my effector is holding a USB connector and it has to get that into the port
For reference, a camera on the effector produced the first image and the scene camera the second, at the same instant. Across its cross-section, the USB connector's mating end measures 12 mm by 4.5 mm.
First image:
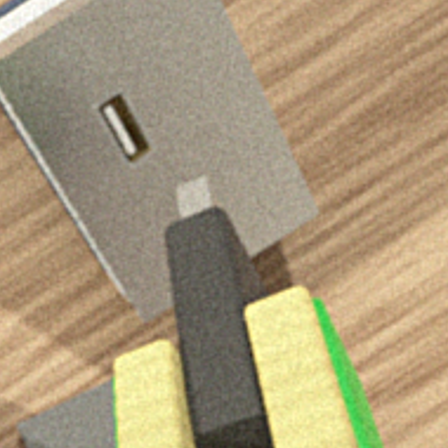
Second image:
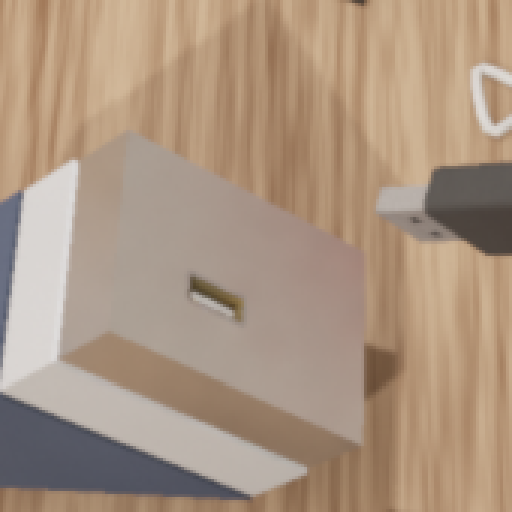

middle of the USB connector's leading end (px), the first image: [208, 214]

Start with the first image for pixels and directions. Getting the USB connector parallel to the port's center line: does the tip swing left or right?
left

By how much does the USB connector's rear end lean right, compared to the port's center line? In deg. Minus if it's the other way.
-11

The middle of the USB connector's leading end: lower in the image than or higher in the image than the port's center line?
lower

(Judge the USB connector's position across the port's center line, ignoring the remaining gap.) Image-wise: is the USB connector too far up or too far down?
Too far down
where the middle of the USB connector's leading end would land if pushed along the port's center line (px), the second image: [225, 306]
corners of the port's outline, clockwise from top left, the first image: [97, 106], [120, 91], [152, 150], [130, 164]
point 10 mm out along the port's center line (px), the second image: [254, 278]
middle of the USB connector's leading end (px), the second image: [400, 215]
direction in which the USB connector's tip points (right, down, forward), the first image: [0.00, -0.64, 0.77]
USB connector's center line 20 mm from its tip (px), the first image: [227, 307]
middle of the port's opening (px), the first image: [125, 128]

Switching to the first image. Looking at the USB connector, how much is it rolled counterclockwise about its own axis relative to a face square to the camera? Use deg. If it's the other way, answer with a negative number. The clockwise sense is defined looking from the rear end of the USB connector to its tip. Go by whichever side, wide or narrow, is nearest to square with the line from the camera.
+14

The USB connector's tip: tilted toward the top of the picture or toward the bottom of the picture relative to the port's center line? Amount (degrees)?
15 degrees up

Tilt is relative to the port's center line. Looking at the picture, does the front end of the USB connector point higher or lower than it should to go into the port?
higher
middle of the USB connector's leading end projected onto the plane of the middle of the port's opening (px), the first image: [127, 140]
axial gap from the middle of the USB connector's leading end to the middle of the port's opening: 42 mm
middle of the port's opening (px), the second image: [216, 299]
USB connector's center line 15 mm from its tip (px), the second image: [475, 211]
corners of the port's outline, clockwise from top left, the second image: [189, 273], [243, 299], [242, 323], [188, 298]
